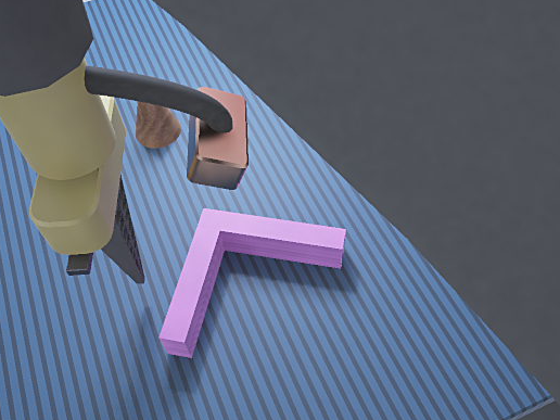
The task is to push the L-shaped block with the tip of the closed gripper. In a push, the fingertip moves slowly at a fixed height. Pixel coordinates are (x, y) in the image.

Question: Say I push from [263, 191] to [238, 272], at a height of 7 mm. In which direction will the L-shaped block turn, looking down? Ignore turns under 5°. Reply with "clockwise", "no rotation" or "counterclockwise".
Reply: no rotation
